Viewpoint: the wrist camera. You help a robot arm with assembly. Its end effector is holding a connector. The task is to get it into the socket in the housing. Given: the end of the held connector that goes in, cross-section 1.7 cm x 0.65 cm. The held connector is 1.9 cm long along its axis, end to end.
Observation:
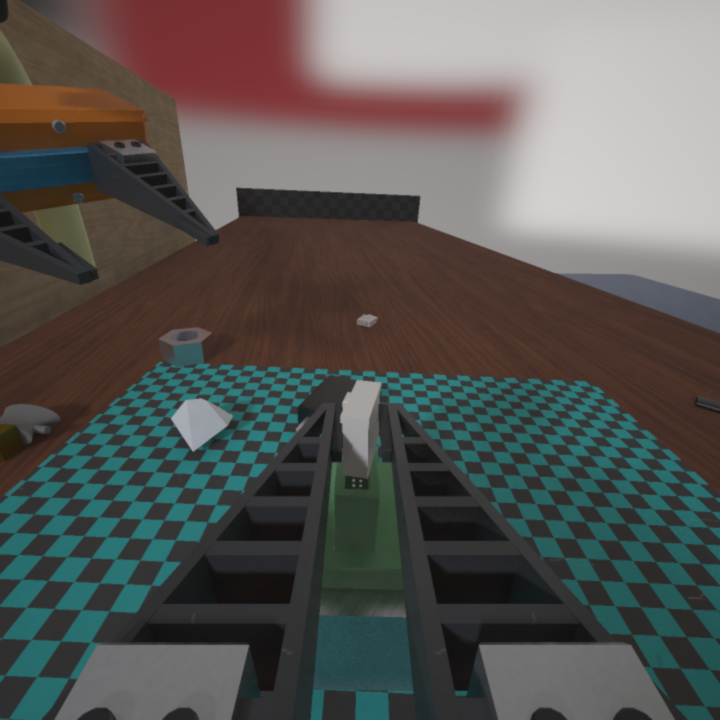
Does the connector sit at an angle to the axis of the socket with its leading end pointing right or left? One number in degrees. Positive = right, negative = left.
2
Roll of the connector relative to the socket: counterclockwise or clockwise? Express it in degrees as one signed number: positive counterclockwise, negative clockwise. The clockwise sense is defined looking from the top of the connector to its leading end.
-12
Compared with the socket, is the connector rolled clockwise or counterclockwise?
Clockwise
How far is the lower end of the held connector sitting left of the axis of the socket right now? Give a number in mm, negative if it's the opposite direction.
-1.2
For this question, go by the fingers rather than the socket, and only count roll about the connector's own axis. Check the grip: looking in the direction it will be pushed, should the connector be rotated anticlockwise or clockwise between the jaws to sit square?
It should be rotated anticlockwise between the jaws.
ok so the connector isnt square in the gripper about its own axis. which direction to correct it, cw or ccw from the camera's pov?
ccw
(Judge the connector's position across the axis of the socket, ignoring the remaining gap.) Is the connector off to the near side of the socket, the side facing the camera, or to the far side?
near
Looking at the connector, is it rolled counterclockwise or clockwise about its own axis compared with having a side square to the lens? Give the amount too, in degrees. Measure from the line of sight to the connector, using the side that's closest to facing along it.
Clockwise, 12°
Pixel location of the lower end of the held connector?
[362, 456]
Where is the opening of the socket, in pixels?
[357, 467]
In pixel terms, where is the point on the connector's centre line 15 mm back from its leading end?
[362, 412]
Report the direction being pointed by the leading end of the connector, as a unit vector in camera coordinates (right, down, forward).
[0.00, 0.90, 0.43]
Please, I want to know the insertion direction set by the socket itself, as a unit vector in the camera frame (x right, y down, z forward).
[-0.04, 0.90, 0.43]
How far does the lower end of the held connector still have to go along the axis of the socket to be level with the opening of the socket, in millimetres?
8.0 mm
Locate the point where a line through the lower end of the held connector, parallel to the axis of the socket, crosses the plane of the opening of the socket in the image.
[361, 477]
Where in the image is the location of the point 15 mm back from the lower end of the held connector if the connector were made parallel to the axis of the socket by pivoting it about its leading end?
[364, 412]
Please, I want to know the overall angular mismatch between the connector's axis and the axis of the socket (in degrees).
2°
